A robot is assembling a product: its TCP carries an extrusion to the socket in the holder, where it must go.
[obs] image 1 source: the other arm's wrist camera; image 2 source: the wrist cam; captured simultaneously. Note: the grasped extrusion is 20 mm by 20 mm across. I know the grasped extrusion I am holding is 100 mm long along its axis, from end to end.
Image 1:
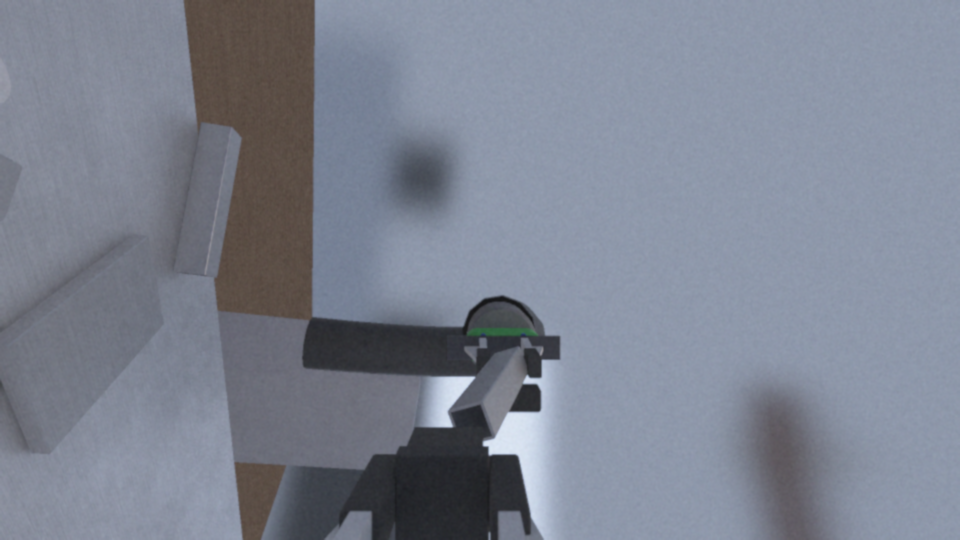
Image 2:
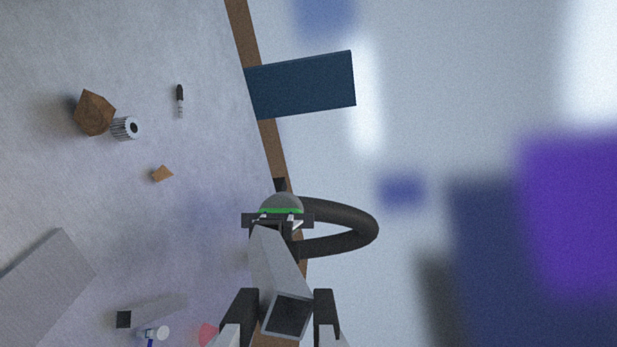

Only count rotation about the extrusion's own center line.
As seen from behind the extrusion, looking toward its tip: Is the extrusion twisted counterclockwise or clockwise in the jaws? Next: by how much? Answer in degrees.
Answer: Clockwise, 21 degrees
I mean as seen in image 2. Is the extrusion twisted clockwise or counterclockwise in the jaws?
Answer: Clockwise
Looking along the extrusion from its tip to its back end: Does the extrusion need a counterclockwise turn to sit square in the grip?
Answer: No
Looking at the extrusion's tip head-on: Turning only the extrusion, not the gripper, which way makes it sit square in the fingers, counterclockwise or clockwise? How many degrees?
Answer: Clockwise, 21 degrees
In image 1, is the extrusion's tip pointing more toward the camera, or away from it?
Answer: Toward
